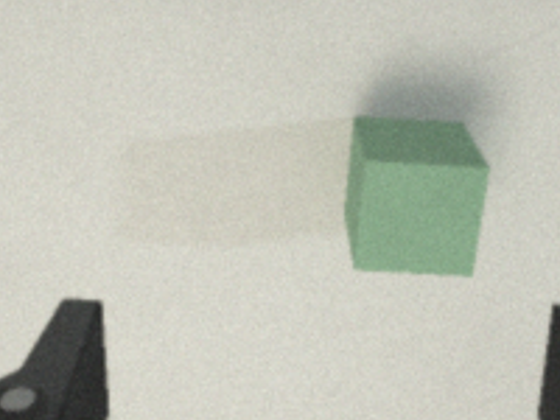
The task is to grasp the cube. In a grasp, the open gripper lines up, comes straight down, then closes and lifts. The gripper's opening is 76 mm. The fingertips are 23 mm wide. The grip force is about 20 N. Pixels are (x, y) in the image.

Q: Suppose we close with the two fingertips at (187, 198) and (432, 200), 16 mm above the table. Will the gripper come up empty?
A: Yes.
